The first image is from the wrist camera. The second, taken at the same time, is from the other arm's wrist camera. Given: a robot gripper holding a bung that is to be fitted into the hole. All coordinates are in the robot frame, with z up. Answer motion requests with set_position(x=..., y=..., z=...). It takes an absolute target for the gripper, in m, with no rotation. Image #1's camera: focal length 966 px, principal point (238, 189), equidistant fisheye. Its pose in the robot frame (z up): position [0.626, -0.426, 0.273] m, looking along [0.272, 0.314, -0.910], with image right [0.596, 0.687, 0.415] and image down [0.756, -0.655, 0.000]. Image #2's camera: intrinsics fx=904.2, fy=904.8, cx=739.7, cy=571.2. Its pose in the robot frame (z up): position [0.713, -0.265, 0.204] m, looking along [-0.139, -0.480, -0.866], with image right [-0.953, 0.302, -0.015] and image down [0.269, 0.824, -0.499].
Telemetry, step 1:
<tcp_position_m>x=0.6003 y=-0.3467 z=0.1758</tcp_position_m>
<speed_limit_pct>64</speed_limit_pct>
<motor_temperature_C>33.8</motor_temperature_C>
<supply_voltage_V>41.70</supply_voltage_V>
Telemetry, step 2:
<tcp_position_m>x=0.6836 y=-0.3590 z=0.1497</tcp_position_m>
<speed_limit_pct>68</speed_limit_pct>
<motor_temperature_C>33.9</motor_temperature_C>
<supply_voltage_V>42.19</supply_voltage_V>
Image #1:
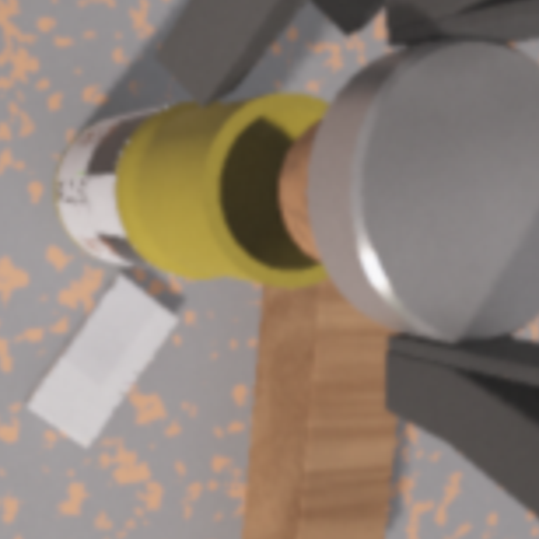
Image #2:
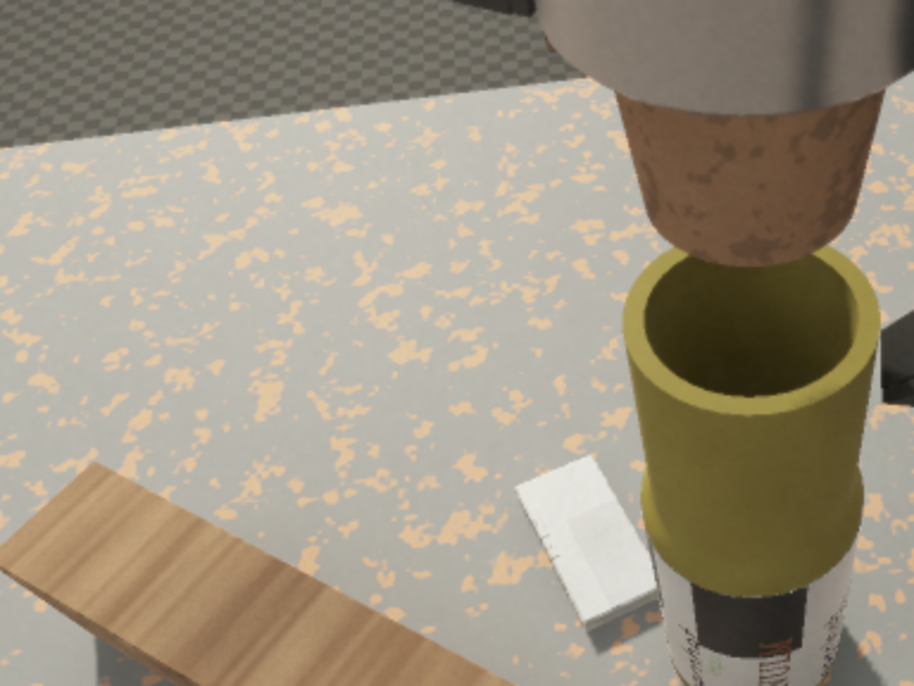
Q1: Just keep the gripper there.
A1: set_position(x=0.6836, y=-0.3590, z=0.1497)

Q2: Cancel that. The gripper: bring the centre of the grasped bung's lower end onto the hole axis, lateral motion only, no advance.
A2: set_position(x=0.6836, y=-0.3590, z=0.1497)
